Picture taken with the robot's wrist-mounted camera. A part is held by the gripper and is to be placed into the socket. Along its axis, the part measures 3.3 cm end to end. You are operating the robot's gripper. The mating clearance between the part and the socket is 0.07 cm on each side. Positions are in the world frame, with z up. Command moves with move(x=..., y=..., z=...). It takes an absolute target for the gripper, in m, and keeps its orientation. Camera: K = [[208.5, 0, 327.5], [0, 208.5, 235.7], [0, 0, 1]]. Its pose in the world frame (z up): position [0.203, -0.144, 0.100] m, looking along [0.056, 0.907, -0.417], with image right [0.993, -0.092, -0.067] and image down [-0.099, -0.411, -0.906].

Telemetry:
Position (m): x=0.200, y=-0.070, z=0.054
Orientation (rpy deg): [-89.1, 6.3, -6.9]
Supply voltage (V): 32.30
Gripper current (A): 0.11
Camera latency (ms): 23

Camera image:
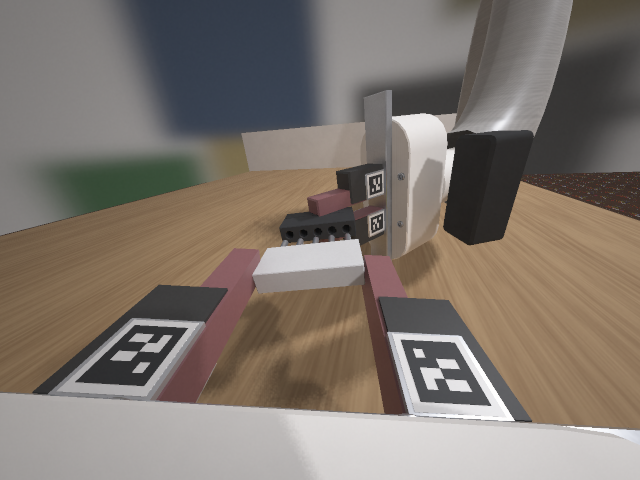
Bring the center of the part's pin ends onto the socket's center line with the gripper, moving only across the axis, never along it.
move(x=0.200, y=-0.070, z=0.054)
